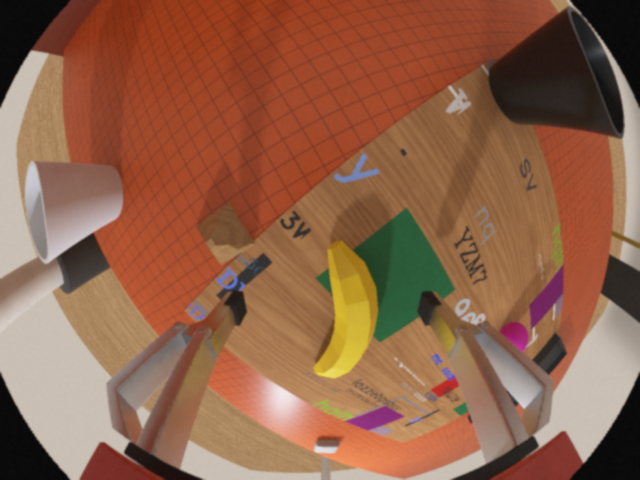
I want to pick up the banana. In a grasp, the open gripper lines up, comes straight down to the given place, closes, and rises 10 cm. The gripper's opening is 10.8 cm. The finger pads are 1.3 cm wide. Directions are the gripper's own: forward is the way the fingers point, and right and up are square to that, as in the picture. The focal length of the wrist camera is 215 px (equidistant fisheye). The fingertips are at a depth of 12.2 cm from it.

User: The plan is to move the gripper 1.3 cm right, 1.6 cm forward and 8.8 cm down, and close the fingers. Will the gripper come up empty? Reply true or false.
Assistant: true

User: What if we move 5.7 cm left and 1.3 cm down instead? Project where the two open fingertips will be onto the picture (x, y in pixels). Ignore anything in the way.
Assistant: [179, 308] and [327, 321]

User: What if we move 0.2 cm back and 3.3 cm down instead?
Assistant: [253, 341] and [409, 341]

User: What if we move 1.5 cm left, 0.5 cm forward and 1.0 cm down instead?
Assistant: [230, 307] and [392, 311]
